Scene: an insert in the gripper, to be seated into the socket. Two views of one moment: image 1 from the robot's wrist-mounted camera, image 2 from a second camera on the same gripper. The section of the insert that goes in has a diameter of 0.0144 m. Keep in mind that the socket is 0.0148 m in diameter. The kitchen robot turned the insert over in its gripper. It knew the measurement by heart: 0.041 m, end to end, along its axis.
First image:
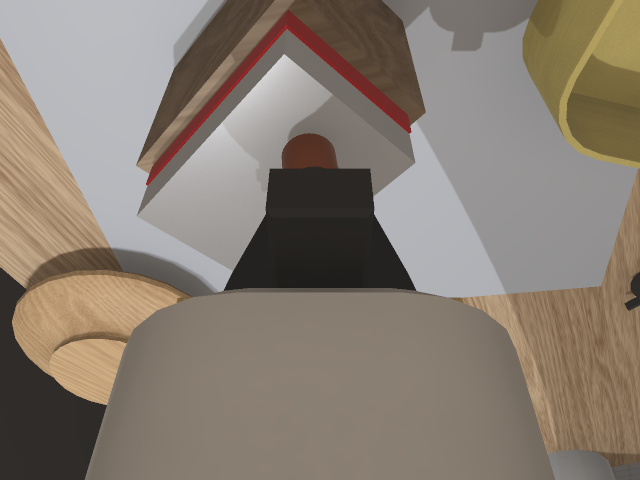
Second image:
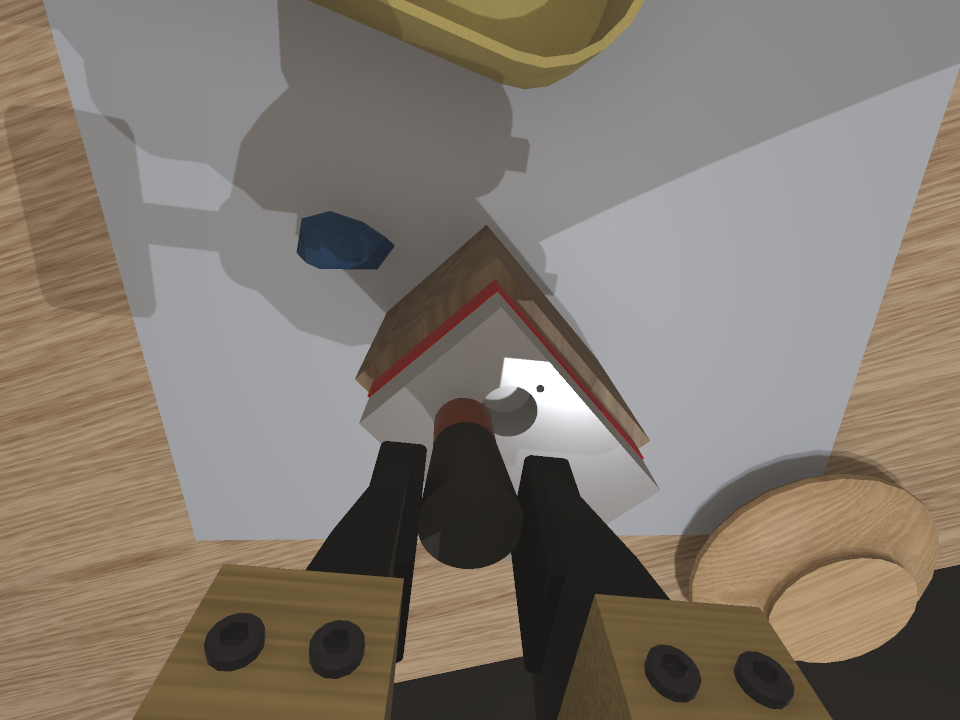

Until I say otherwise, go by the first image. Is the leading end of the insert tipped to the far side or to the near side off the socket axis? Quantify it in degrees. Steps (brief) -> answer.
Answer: If it were straight, the insert would be seen about 35° from end-on
It's seen about 37° from end-on
Its rear end leans 37 - 35 = 2° to the far side, so its leading end points to the near side
So: near side, 2 degrees

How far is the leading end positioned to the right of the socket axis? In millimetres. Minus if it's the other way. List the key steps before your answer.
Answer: Leading end at (308, 154), socket at (317, 180)
Gap along the axis ≈ 4.1 mm
Pushed straight in, it lands at (308, 146)
Its miss has a component of 9.4 px left
Scale that way ≈ 3.57 px/mm
Offset = 9.4 / 3.57 = 2.6 mm
So: -2.6

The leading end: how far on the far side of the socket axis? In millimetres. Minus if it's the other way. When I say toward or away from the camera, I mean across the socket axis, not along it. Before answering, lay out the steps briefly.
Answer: The first image: leading end at (308, 154), socket at (317, 180)
The second image: leading end at (462, 423), socket at (508, 411)
Let g be the gap along the axis, d the offset away from the first image's camera, and s the offset to the right in the first image
s ≈ -2.6 mm
In the first image it looks -6.8 mm out along the axis: 0.61 g + 0.79 d + 0.01 s = -6.8
In the second image it looks -11.8 mm across the axis (right is positive): 0.95 d + 0.32 s = -11.8
Solving: g = 3.8 mm, d = -11.5 mm
So: -11.5

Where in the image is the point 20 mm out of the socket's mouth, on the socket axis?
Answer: (317, 226)

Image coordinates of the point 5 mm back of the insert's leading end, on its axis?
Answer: (309, 166)

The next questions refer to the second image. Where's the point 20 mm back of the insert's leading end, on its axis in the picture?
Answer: (466, 463)

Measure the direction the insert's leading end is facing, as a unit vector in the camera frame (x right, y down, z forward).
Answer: [-0.05, -0.32, 0.95]

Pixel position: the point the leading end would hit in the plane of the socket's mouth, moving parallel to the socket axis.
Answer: (462, 415)
